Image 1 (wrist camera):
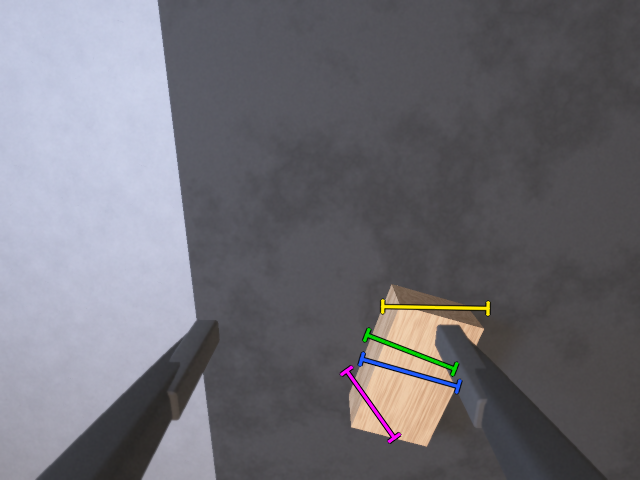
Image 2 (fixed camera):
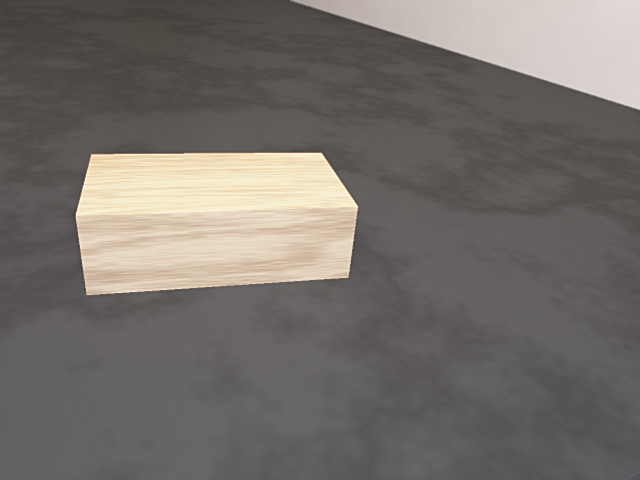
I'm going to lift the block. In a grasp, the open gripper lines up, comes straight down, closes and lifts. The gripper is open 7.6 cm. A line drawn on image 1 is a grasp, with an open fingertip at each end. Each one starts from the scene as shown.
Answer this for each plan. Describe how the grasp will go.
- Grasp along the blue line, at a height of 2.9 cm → It's held firmly, and lifts cleanly.
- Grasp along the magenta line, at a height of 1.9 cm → It slips out as the fingers close.
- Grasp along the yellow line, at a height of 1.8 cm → It slips out as the fingers close.
